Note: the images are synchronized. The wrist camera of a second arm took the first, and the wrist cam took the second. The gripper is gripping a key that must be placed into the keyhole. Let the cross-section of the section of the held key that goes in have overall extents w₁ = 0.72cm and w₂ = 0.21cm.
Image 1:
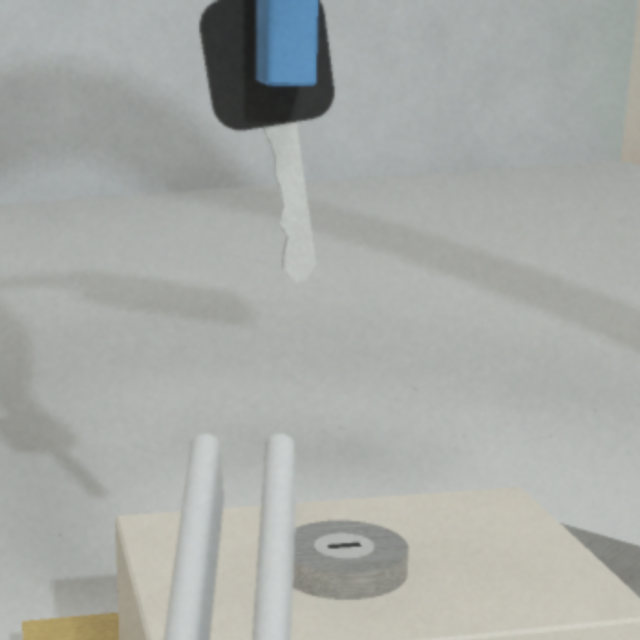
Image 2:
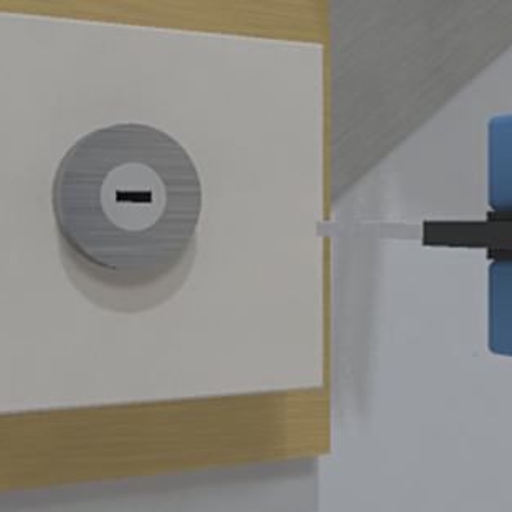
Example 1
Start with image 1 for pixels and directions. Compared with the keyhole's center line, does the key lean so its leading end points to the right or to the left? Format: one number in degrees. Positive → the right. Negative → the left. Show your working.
Leading end at (299, 280)
30 mm back along its center line: (278, 130)
If it were straight, that would be at (302, 128)
The difference has a component of 24.8 px to the left
At about 5.13 px/mm, that's 24.8 / 5.13 = 4.8 mm
Its back end leans asin(4.8 / 30) = 9° that way, so its leading end points to the right
=> 9

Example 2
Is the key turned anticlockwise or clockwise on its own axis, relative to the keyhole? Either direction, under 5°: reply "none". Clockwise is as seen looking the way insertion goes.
none

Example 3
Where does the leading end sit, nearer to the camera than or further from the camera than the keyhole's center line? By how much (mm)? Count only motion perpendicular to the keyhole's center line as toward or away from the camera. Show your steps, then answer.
Image 1: leading end at (299, 280), keyhole at (344, 545)
Image 2: leading end at (322, 228), keyhole at (133, 196)
Let g be the gap along the axis, d the offset away from image 1's camera, and s the offset to the right in image 1
s ≈ -11.0 mm
In image 1 it looks 53.8 mm out along the axis: 0.91 g + 0.41 d + 0.01 s = 53.8
In image 2 it looks 7.4 mm across the axis (down is positive): 0.93 d - 0.36 s = 7.4
Solving: g = 57.6 mm, d = 3.7 mm
=> Further, 3.7 mm

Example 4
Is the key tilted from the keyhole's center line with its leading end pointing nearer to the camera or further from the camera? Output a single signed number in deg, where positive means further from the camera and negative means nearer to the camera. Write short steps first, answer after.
If it were straight, the key would be seen about 78° from end-on
It's seen about 77° from end-on
Its back end leans 78 - 77 = 1° nearer to the camera, so its leading end points further from the camera
=> 1

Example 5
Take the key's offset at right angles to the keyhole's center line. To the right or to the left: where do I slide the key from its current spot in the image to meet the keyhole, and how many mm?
To the right, 11.0 mm

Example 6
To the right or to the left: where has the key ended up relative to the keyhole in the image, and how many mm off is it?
To the left, 11.0 mm
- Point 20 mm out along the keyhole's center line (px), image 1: (347, 459)
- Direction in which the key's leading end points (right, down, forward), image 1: [0.13, 0.91, 0.39]
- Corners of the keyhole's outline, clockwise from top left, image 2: (115, 190), (151, 191), (151, 203), (115, 202)
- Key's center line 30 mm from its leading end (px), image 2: (466, 232)
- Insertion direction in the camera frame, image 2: [-0.50, 0.00, 0.87]
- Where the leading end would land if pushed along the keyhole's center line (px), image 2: (180, 230)
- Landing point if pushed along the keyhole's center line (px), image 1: (294, 537)

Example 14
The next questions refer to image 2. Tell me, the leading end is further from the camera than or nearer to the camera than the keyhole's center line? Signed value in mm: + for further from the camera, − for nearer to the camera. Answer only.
9.2

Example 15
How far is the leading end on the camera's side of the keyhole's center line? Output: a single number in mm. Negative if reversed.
-9.2
